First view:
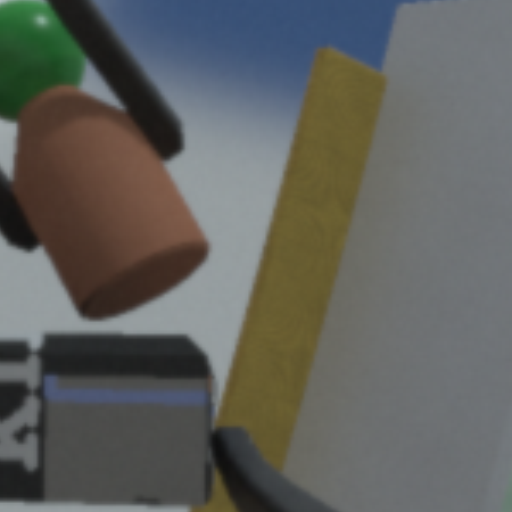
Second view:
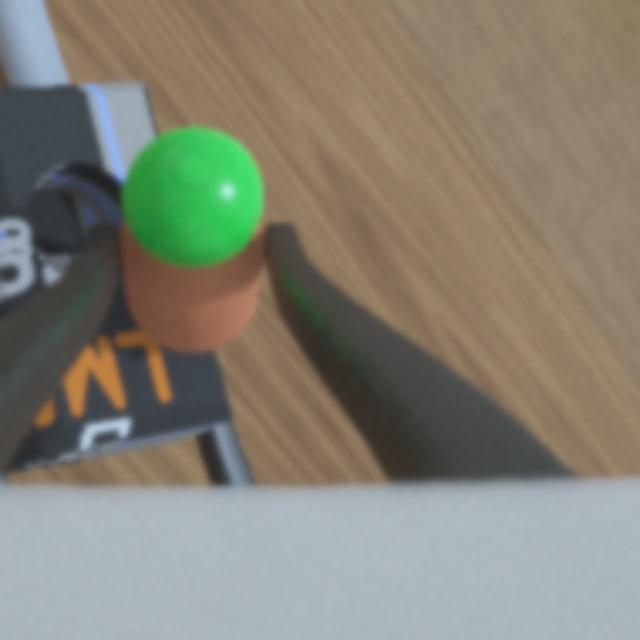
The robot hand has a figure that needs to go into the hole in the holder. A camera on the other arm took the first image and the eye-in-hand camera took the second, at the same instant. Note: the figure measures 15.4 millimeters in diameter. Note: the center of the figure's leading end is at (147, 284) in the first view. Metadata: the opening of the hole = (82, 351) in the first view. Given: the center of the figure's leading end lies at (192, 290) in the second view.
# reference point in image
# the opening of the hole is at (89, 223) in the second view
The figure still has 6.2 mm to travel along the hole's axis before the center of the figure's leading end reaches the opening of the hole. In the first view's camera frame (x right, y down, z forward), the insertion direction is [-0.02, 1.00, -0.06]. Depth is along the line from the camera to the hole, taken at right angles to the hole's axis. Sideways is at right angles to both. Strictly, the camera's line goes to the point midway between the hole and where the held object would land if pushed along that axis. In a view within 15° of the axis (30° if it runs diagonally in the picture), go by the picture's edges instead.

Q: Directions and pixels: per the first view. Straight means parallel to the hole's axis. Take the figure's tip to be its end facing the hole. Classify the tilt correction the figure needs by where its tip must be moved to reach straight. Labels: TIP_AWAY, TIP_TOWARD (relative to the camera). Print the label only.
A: TIP_AWAY

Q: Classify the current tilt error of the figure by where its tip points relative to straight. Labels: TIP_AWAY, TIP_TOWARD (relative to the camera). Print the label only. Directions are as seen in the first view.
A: TIP_TOWARD

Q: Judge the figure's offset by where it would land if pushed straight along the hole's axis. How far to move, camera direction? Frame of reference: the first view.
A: 12 mm away from the camera.

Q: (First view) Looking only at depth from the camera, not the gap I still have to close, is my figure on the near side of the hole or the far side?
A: It's on the near side.
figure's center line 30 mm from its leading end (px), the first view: (18, 53)
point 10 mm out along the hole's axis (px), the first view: (84, 262)
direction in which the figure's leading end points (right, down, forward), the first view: [0.45, 0.86, -0.23]
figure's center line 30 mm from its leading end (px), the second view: (192, 193)
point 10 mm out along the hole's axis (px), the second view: (128, 194)
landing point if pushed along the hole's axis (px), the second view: (166, 305)
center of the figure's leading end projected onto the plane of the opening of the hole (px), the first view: (145, 344)

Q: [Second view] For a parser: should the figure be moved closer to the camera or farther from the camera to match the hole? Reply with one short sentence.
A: It should be moved closer to the camera.

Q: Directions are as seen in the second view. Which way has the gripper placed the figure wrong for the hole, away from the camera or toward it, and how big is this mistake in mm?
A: Away from the camera, 3 mm.
